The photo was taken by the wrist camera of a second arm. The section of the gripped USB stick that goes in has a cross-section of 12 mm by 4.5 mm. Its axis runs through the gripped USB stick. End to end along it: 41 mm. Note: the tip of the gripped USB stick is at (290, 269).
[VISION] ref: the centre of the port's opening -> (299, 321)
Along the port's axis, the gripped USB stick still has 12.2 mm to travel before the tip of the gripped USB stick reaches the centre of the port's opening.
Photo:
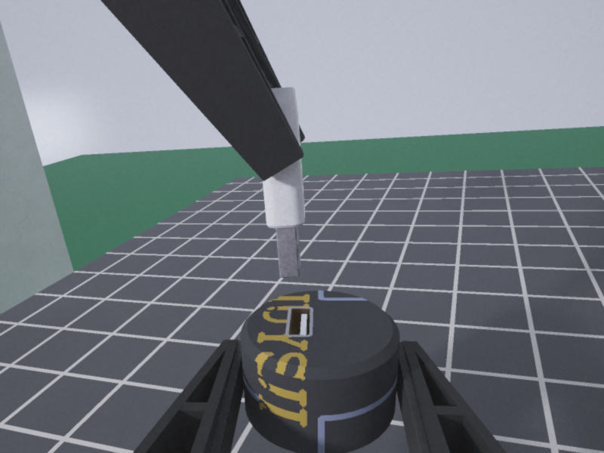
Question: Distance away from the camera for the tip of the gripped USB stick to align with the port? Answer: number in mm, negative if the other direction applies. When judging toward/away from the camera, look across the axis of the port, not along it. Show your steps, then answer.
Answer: Tip at (290, 269), port at (299, 321)
Gap along the axis ≈ 12.2 mm
Pushed straight in, it lands at (291, 314)
Its miss has a component of 6.9 px away from the camera
Scale that way ≈ 2.1 px/mm
Offset = 6.9 / 2.1 = 3.3 mm
Final answer: -3.3

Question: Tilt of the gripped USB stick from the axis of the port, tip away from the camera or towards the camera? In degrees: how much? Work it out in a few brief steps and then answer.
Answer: Tip at (290, 269)
30 mm back along its center line: (280, 142)
If it were straight, that would be at (288, 144)
The difference has a component of 2.6 px away from the camera
At about 0.77 px/mm, that's 2.6 / 0.77 = 3.4 mm
Its back end leans asin(3.4 / 30) = 7° that way, so its tip points towards the camera
Final answer: Towards, 7 deg

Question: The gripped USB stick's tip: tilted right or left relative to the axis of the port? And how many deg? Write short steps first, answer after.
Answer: Tip at (290, 269)
30 mm back along its center line: (280, 142)
If it were straight, that would be at (288, 144)
The difference has a component of 7.5 px left
At about 4.51 px/mm, that's 7.5 / 4.51 = 1.7 mm
Its back end leans asin(1.7 / 30) = 3° that way, so its tip points right
Final answer: Right, 3 deg
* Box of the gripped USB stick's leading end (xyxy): [279, 261, 300, 278]
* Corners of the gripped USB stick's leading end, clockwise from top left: (282, 262), (300, 261), (299, 277), (279, 278)
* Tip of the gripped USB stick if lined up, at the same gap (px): (299, 275)
